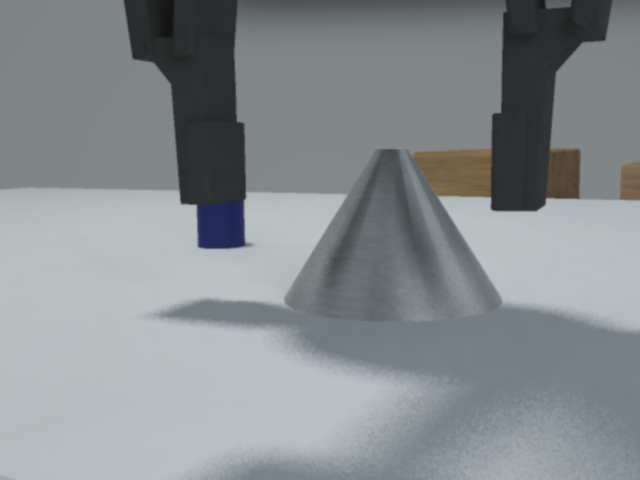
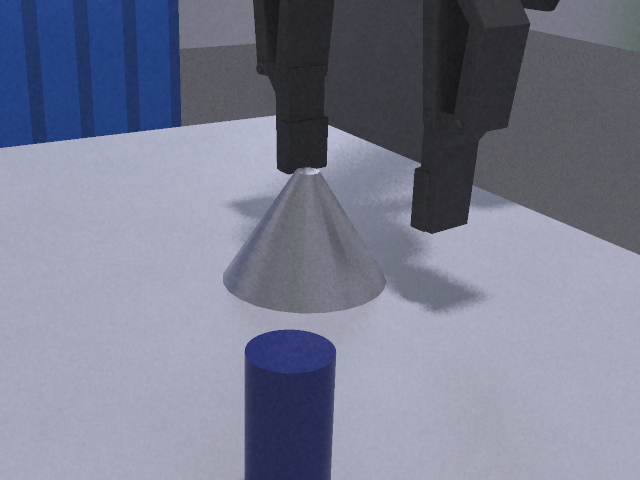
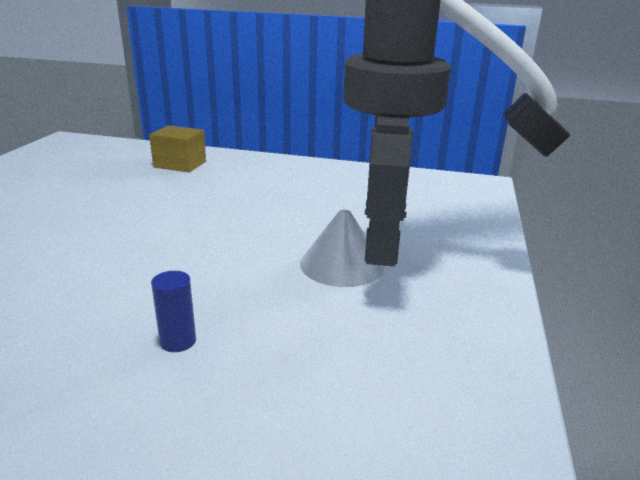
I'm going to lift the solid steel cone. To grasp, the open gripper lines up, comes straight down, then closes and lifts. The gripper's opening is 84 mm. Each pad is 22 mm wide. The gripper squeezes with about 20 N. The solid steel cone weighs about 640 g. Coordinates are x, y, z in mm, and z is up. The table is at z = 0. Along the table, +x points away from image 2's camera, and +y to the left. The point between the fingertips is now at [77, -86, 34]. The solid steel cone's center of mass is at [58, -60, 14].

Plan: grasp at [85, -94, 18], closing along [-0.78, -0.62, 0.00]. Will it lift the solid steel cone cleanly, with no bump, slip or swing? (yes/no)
no
